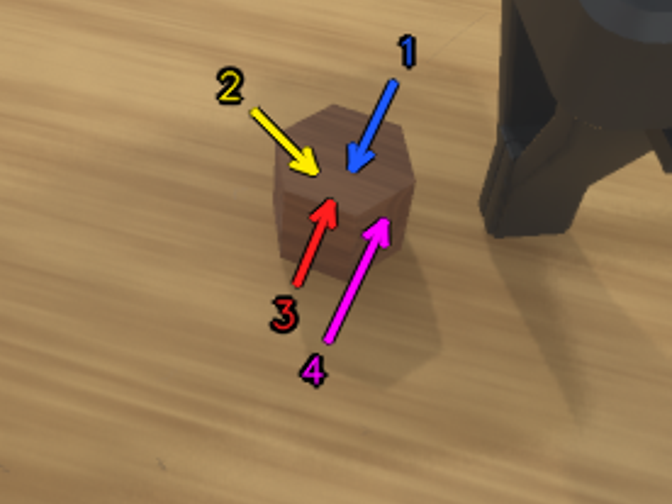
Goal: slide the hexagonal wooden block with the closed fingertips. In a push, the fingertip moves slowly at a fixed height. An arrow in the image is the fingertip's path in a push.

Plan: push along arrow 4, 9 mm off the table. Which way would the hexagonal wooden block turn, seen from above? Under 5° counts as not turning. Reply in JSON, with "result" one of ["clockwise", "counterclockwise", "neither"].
{"result": "counterclockwise"}
